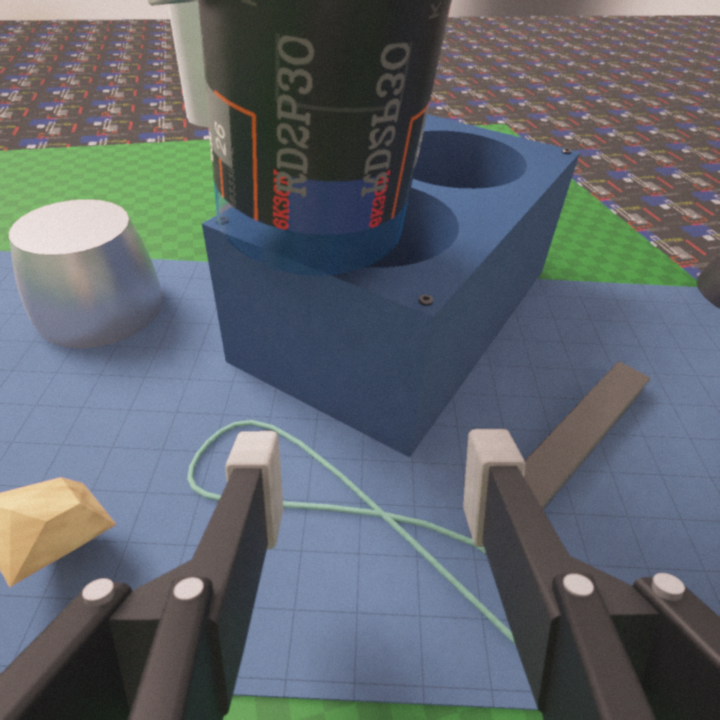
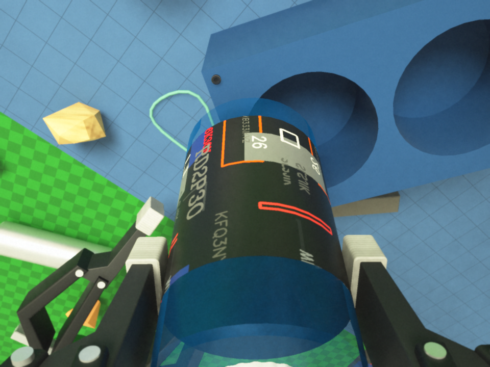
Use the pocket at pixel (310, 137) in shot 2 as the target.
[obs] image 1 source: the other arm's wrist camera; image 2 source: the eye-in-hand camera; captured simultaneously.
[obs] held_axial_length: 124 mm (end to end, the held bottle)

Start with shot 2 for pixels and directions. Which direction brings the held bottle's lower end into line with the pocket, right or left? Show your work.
Leading end at (251, 152), pocket at (310, 137)
Gap along the axis ≈ 10.4 mm
Pushed straight in, it lands at (251, 142)
Its miss has a component of 59.3 px left
Scale that way ≈ 1.95 px/mm
Offset = 59.3 / 1.95 = 30.4 mm
Answer: Right
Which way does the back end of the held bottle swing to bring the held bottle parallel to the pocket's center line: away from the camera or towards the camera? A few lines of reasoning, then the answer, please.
Leading end at (251, 152)
50 mm back along its center line: (253, 226)
If it were straight, that would be at (254, 214)
The difference has a component of 12.9 px away from the camera
At about 1.97 px/mm, that's 12.9 / 1.97 = 6.5 mm
Its back end leans asin(6.5 / 50) = 7° that way, so its leading end points towards the camera
Answer: Towards
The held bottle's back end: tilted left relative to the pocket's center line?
Yes
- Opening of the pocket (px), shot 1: (370, 218)
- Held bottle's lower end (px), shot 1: (310, 219)
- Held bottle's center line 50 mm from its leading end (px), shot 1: (321, 66)
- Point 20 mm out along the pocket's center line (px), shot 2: (316, 156)
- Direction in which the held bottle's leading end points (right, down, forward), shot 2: [-0.01, -0.66, 0.75]
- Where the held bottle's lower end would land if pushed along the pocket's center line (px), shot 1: (311, 246)
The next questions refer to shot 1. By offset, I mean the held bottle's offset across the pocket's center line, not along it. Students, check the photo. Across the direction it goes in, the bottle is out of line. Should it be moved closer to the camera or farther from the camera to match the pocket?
Farther
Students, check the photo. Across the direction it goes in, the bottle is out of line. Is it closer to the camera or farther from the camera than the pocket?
Closer
